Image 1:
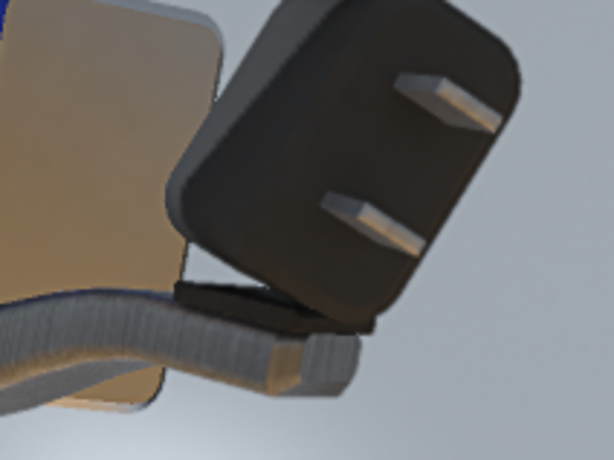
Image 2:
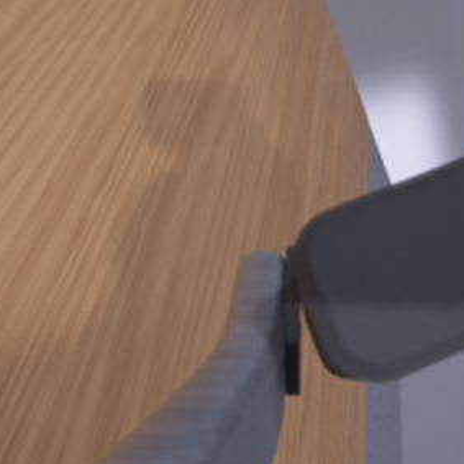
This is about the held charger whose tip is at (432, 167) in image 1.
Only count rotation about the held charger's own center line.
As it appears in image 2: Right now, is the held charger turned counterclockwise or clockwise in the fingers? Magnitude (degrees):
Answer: Counterclockwise, 21°
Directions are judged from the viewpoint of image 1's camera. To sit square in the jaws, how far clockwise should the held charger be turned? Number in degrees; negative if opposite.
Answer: -21
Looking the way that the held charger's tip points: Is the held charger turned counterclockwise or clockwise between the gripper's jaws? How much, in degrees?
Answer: Counterclockwise, 21°
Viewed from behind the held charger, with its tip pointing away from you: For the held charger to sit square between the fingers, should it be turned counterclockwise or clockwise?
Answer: Clockwise
